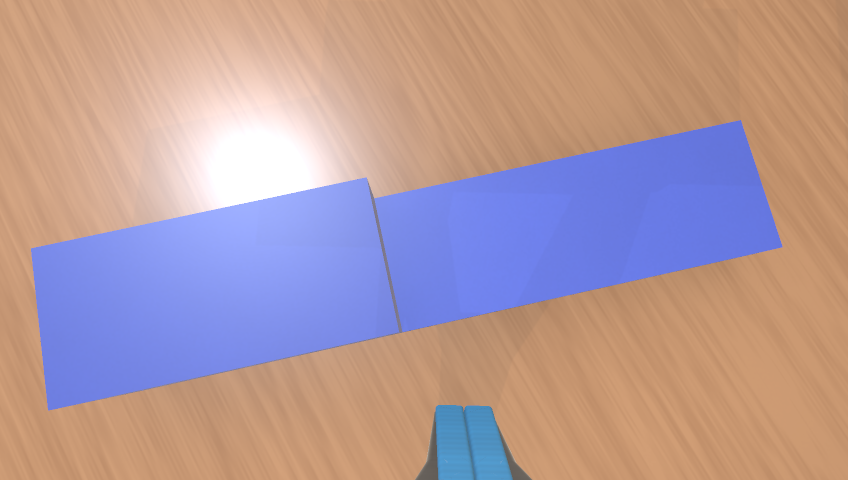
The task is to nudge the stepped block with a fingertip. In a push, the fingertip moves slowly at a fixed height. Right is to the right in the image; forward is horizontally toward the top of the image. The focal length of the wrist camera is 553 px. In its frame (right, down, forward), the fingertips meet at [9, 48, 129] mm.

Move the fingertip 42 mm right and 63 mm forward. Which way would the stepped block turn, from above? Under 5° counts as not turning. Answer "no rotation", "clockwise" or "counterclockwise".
counterclockwise

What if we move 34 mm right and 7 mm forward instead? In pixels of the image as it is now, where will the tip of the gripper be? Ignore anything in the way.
[606, 410]

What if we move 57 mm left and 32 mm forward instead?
[226, 305]

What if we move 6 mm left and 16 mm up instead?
[440, 459]
